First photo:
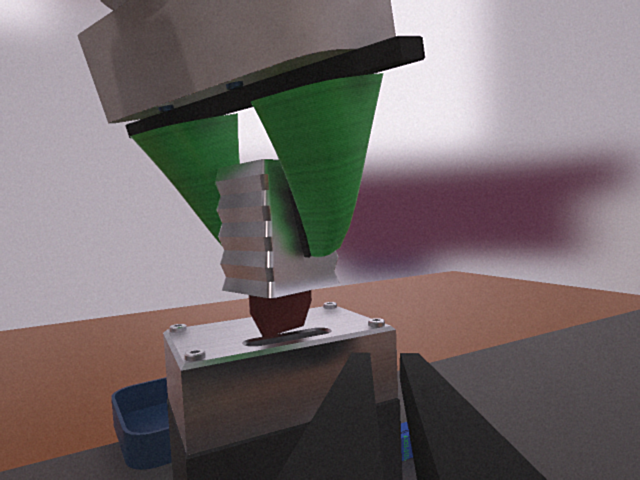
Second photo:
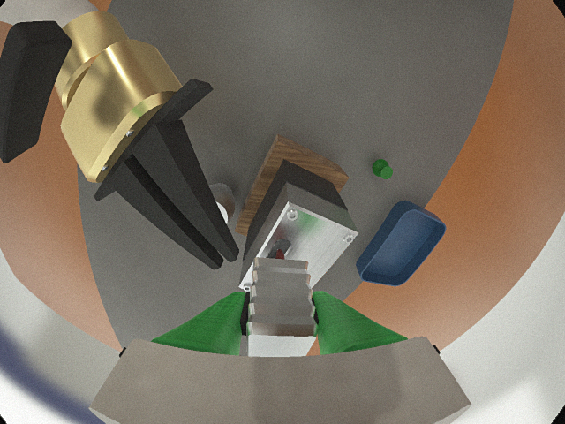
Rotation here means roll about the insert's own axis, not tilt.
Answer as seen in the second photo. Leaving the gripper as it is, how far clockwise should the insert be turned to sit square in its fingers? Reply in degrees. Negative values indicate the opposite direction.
-7
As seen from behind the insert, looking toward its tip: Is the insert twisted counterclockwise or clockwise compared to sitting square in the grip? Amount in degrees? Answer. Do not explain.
7° clockwise
